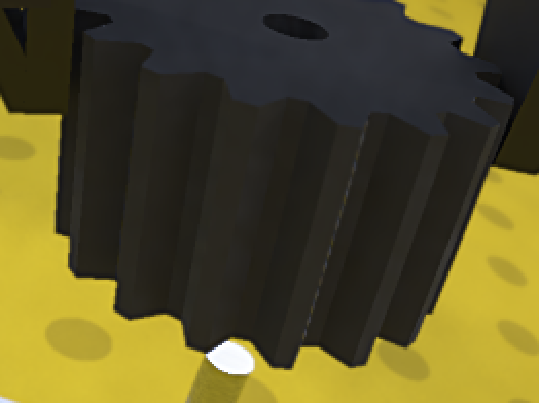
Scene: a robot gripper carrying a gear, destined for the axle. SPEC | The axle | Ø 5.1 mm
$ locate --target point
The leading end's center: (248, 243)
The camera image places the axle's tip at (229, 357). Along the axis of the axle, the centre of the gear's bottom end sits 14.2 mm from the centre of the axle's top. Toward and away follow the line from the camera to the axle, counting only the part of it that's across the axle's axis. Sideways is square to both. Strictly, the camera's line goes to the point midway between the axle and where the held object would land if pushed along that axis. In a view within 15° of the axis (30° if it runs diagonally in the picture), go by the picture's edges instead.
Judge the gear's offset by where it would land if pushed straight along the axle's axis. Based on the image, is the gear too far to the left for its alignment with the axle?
Yes
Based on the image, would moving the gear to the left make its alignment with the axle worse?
Yes
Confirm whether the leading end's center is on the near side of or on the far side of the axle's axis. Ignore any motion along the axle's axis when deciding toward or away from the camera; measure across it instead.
Near side
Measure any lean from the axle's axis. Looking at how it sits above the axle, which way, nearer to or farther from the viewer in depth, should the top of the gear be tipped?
Away from the viewer
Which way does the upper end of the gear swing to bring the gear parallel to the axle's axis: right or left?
Right
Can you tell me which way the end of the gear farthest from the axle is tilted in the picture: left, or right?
Left
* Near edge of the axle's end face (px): (224, 371)
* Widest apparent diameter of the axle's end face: 50 px
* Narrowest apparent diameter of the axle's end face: 28 px
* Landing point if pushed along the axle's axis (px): (204, 355)
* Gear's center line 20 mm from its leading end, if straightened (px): (321, 55)
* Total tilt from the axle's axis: 8 deg
